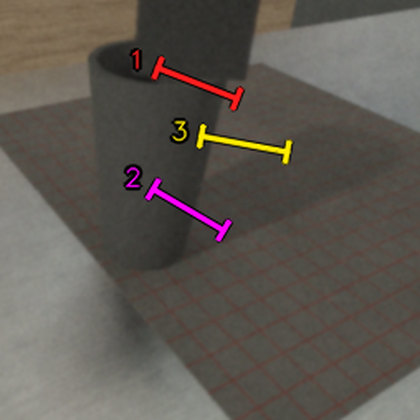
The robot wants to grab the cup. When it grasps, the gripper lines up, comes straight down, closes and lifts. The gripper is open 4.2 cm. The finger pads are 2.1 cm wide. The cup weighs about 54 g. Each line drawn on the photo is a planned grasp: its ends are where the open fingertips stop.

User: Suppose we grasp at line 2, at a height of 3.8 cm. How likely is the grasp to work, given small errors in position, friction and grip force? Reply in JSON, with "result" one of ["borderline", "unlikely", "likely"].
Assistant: {"result": "likely"}
